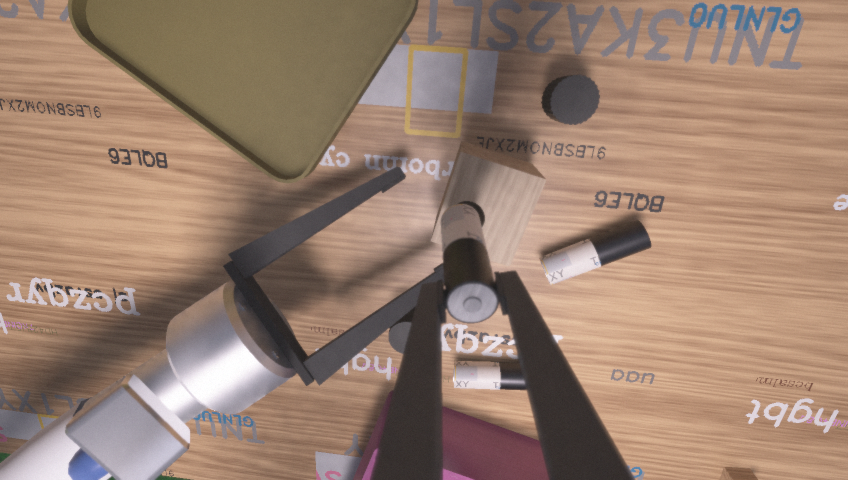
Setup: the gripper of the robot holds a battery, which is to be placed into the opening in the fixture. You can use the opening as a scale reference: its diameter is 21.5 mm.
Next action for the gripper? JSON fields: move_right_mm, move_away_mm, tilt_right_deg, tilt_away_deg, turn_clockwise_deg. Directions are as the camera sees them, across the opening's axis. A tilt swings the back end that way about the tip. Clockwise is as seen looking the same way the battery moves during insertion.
{"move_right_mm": 3.7, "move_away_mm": 4.9, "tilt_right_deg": -5, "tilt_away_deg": -10, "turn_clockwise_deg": 0}
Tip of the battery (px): [460, 221]
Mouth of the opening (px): [466, 218]
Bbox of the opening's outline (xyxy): [448, 201, 484, 235]
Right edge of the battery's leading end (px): [479, 220]
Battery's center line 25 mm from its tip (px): [463, 244]
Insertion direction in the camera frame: [0.10, -0.34, 0.93]
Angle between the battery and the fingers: 5°
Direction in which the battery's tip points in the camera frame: [0.01, -0.50, 0.87]
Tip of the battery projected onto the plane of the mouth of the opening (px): [460, 210]
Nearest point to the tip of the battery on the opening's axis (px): [466, 230]
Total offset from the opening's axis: 6.1 mm
